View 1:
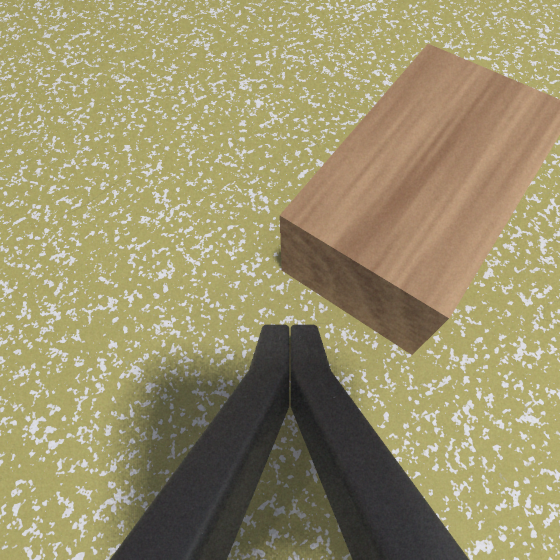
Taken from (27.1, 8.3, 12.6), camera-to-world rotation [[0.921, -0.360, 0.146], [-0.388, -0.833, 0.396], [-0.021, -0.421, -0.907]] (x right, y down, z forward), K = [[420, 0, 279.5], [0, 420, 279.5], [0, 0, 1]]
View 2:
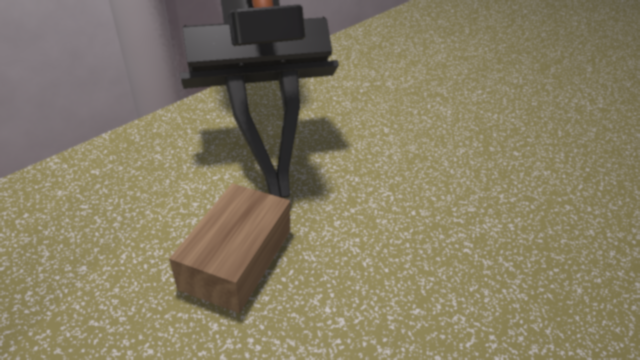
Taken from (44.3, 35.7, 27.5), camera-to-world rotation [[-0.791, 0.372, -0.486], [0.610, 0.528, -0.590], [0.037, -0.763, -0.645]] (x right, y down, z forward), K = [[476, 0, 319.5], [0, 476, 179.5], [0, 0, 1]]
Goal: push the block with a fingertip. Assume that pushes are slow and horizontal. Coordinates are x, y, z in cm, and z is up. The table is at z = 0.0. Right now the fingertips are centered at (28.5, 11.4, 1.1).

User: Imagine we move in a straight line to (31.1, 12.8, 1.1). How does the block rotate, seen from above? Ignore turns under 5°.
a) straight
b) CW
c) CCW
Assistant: a
